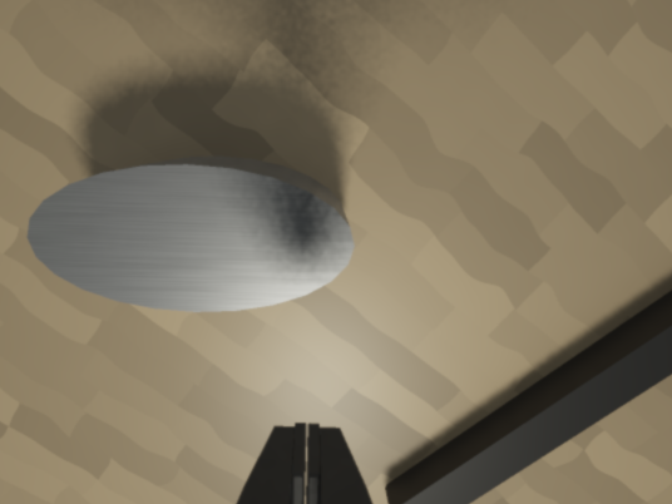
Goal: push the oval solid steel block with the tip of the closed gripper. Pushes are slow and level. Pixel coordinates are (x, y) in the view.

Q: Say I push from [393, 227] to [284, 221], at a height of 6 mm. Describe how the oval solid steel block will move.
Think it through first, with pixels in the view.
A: In the view, it goes mostly left.
The center of mass is at [208, 226]. Projected to the push's height, it's at [218, 217].
The push's line passes through the center of mass.
Pushing left, through the center of mass, slides it with almost no turn.
Answer: It slides along with almost no turn.
